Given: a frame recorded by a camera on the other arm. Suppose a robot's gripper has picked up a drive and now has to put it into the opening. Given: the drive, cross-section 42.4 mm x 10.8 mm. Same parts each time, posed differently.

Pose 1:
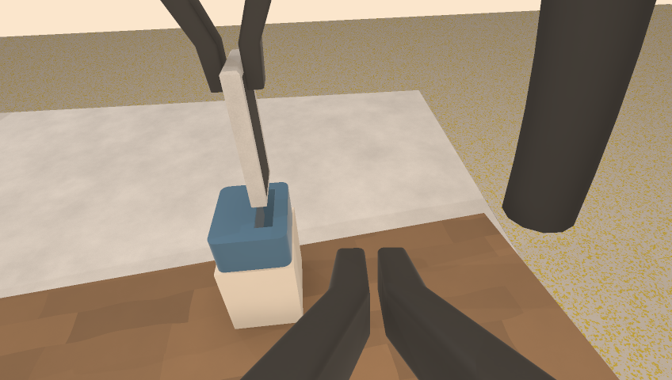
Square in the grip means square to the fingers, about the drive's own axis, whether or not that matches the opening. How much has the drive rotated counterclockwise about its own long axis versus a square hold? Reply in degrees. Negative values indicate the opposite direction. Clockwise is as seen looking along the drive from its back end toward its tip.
0.0
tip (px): (261, 189)
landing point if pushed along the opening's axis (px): (265, 206)
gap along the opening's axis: 0.0168 m

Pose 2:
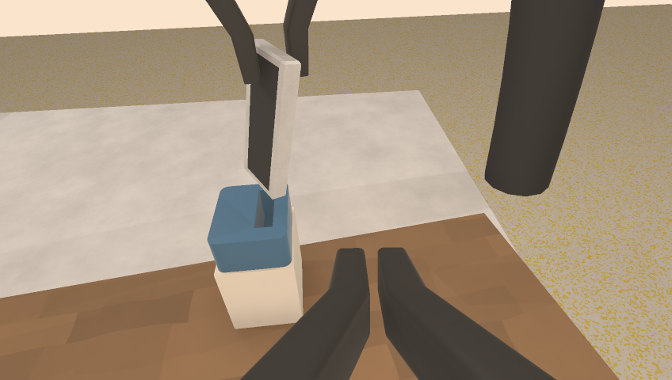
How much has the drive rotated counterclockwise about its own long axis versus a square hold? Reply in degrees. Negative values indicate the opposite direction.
21.5
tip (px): (264, 182)
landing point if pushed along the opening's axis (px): (268, 205)
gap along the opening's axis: 0.0225 m

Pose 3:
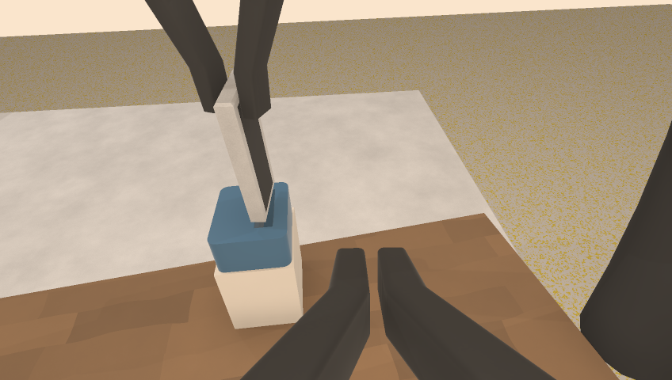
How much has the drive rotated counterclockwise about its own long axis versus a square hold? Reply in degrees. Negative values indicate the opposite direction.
20.2
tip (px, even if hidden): (263, 201)
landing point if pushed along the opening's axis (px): (265, 209)
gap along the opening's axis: 0.0073 m

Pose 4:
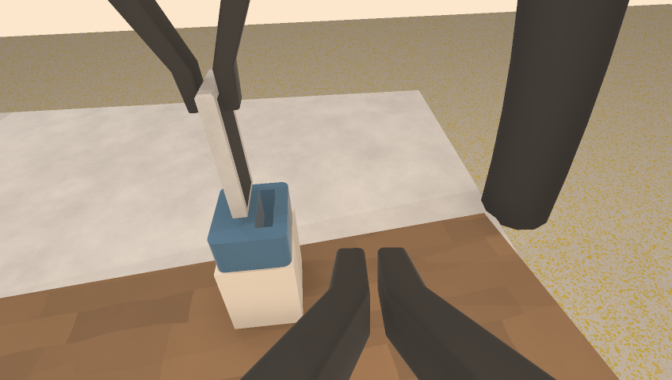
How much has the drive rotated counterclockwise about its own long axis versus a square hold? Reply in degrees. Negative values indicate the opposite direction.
0.0
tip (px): (243, 200)
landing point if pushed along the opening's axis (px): (244, 204)
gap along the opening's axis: 0.0039 m

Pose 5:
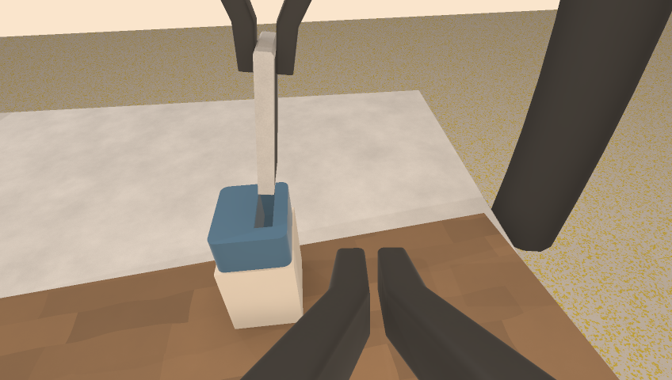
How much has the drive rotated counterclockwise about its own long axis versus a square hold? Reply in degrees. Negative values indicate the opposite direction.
-1.2
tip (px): (268, 177)
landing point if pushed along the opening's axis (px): (273, 205)
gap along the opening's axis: 0.0266 m

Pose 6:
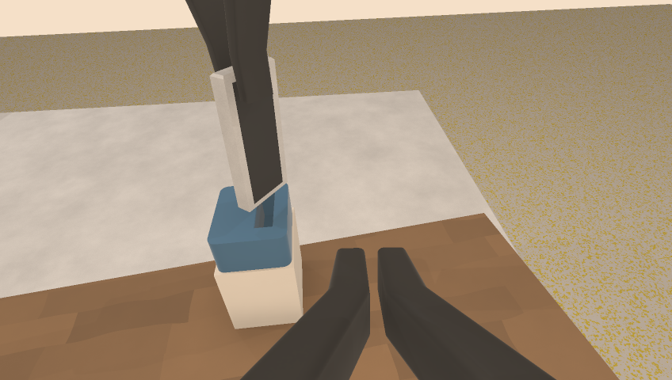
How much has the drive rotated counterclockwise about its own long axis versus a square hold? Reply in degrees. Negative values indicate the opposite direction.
17.2
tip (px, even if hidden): (264, 195)
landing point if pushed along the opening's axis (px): (267, 209)
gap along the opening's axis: 0.0139 m
